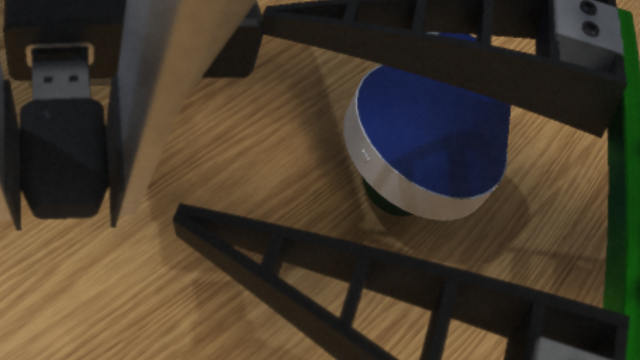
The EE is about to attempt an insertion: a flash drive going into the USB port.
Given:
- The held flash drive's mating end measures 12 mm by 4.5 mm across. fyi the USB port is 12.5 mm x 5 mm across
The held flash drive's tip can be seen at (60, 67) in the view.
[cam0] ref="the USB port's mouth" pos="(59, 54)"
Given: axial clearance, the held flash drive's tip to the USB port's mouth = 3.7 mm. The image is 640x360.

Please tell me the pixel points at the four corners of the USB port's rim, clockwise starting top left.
(30, 48), (88, 46), (88, 61), (32, 63)
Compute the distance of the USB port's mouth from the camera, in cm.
15.1 cm
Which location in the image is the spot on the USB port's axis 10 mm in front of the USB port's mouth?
(61, 88)
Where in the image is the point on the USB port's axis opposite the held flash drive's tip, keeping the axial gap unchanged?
(60, 67)
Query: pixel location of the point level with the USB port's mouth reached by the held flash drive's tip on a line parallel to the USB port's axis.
(59, 54)
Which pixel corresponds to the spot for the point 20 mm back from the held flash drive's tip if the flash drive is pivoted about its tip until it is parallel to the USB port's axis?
(62, 139)
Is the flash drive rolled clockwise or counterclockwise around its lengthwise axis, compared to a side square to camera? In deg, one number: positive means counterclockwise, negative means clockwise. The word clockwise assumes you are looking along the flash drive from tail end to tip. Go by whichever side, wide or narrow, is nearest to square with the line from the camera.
0
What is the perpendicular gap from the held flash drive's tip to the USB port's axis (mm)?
0.0
